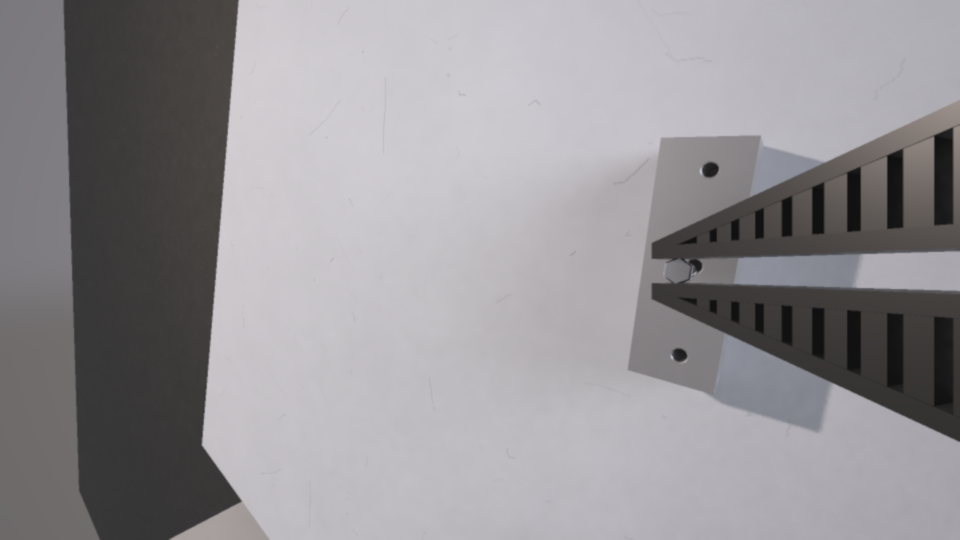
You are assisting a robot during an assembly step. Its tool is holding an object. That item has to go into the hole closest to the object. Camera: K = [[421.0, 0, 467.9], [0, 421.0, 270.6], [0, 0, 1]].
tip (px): (689, 271)
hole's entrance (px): (694, 266)
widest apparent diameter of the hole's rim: 16 px
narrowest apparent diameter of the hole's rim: 14 px
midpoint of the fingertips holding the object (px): (667, 271)
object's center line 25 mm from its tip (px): (679, 271)
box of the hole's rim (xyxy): [686, 259, 702, 273]
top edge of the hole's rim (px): (694, 259)
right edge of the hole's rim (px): (702, 266)
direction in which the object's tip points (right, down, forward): [0.54, 0.00, 0.84]

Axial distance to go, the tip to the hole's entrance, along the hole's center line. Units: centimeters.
Hard to tell when looking along the axis: about 0.5 to 2.1 cm. A look from the side would settle it.
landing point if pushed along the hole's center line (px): (694, 268)

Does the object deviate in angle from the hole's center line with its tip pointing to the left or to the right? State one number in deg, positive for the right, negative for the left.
-3

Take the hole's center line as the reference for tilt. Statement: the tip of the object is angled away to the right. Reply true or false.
false

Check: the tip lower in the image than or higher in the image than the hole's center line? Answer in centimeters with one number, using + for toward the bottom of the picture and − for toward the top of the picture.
0.1

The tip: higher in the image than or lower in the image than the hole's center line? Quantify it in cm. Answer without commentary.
lower, 0.1 cm

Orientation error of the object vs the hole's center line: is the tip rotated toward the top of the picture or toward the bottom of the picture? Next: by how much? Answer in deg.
down, 6 degrees

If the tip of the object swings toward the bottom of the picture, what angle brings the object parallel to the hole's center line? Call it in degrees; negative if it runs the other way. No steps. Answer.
-6
